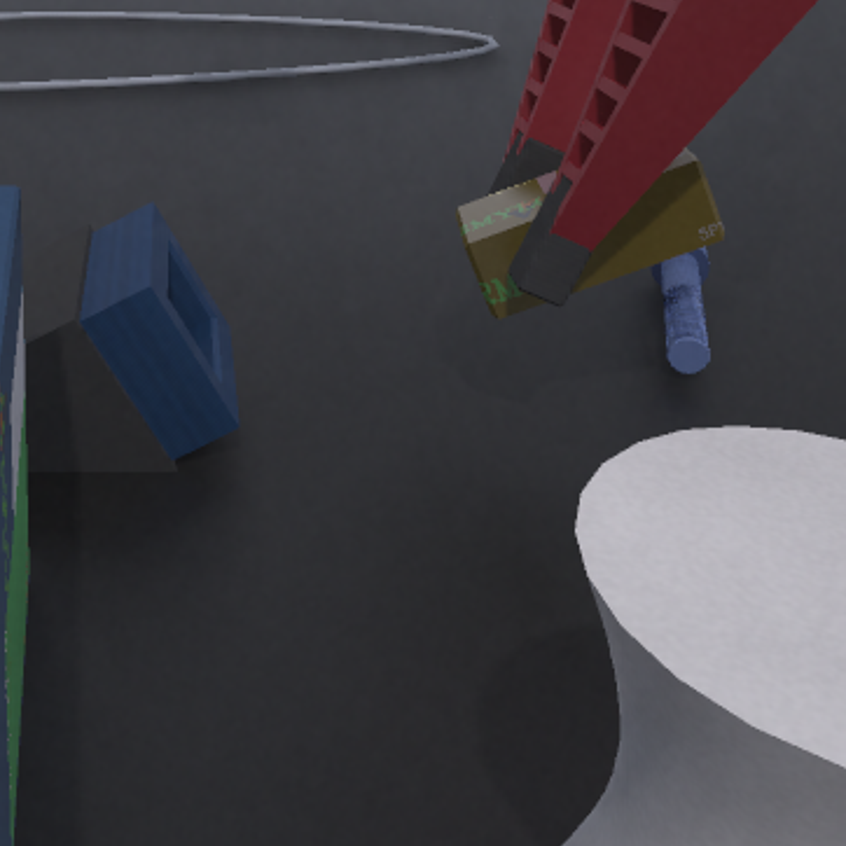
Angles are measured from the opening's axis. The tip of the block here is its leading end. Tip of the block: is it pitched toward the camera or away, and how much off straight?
Away, 3°
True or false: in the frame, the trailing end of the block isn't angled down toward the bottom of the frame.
False
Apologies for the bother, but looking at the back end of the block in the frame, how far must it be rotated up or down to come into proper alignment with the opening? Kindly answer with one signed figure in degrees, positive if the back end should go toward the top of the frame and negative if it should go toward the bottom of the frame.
+6°
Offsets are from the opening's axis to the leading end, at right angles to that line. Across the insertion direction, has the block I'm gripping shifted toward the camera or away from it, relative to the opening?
It has shifted away from the camera.
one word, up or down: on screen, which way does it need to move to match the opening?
up
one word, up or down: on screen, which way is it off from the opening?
down
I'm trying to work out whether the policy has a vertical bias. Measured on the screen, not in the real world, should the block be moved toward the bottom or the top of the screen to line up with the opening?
Top
